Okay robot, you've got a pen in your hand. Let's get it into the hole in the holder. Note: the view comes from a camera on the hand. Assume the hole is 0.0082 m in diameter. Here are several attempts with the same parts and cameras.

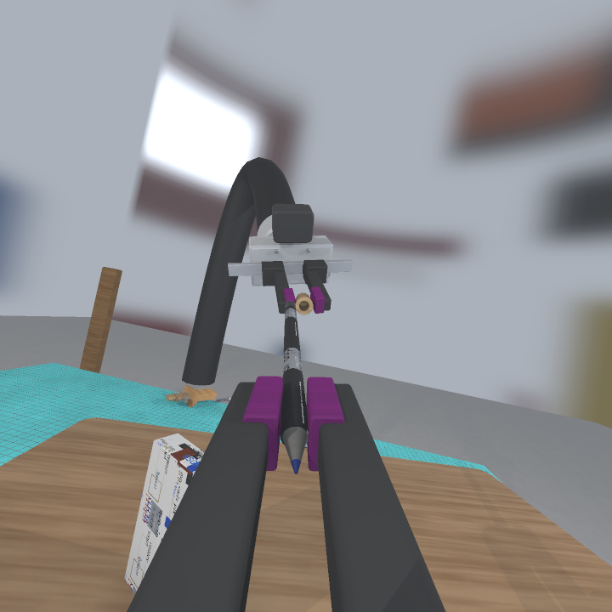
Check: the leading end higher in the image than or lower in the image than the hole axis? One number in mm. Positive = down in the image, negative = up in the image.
-3
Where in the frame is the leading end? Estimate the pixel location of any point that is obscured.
(290, 305)

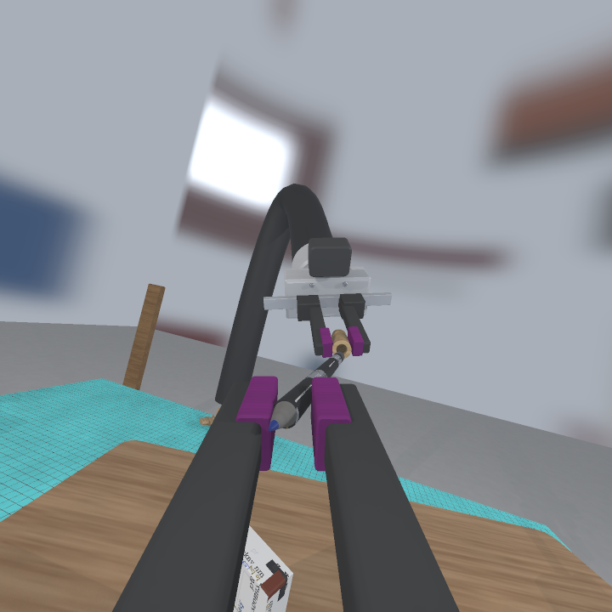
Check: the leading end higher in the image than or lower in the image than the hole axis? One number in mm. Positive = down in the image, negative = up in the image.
+2
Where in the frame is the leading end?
(339, 356)

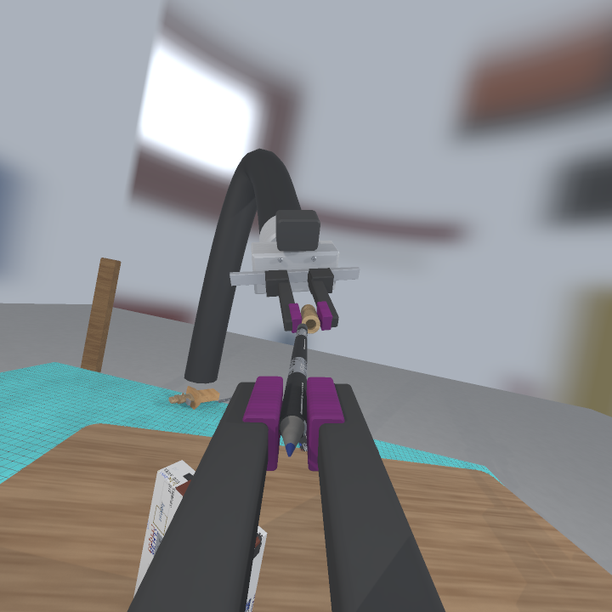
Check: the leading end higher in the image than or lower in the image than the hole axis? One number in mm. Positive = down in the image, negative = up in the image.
0
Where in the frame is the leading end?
(302, 327)

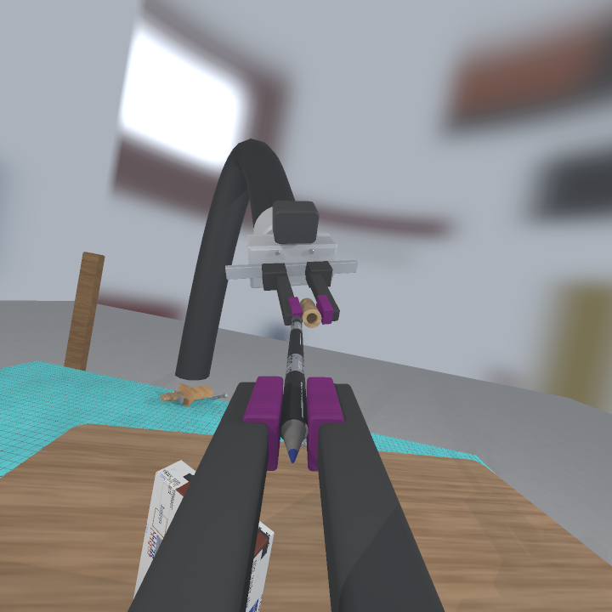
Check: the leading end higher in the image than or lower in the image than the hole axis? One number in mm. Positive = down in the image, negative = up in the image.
-1
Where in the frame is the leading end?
(296, 320)

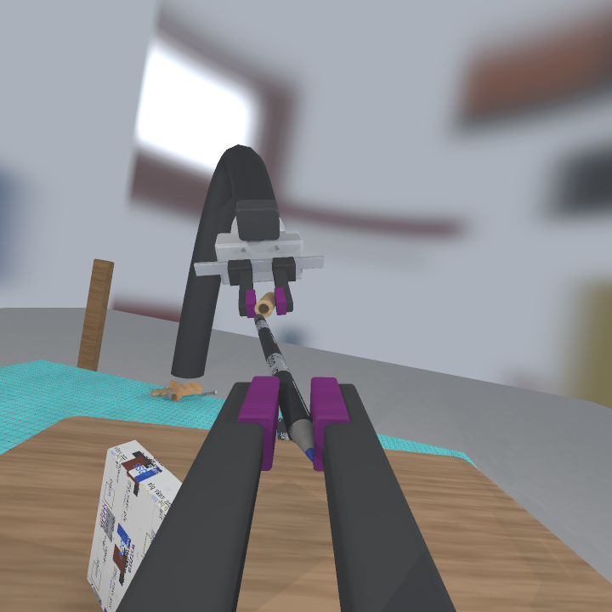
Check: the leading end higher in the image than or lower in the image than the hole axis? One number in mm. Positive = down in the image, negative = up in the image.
+3
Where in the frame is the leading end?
(259, 318)

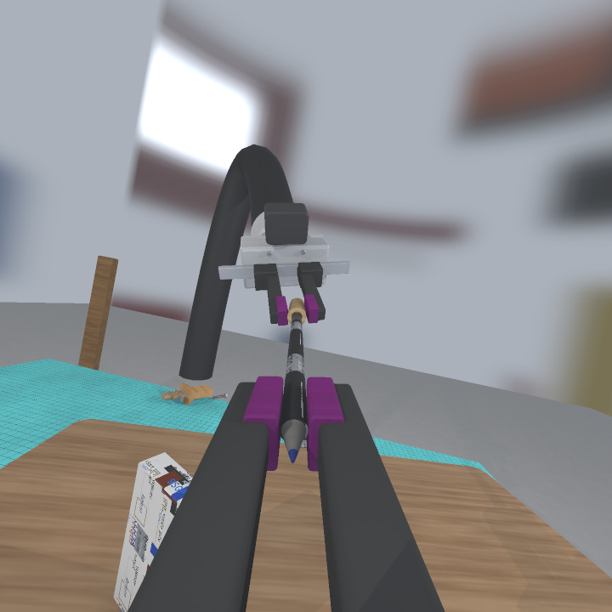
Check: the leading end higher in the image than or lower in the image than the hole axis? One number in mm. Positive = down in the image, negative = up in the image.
0
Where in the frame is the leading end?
(296, 320)

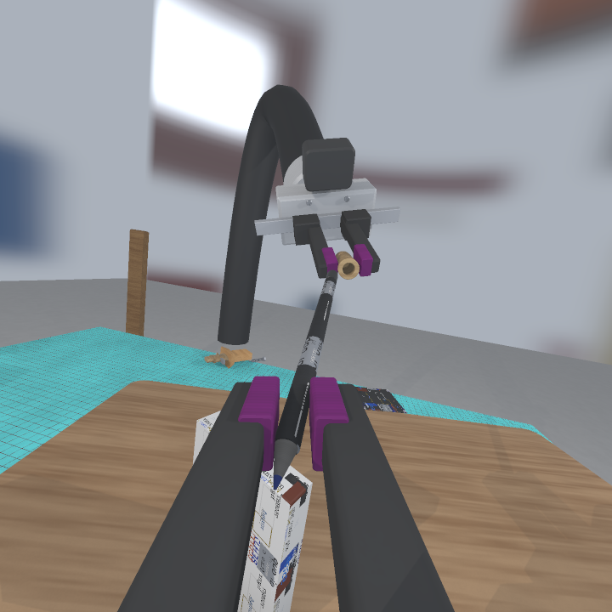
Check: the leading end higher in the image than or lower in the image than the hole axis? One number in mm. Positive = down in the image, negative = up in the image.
+3
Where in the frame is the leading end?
(332, 274)

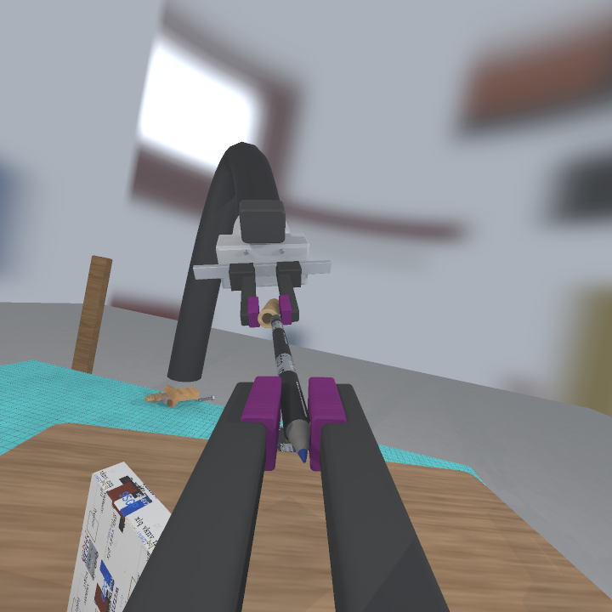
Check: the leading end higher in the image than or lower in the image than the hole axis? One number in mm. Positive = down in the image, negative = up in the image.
0
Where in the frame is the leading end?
(275, 319)
